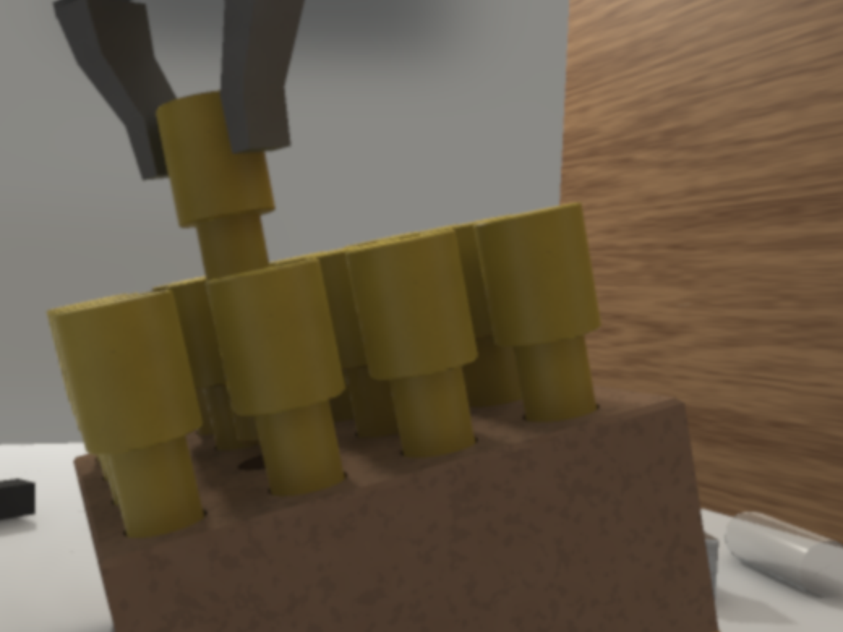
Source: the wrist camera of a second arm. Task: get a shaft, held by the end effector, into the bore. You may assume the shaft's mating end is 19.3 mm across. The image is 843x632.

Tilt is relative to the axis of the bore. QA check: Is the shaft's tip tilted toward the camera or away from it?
The tip is tilted 2° toward the camera.
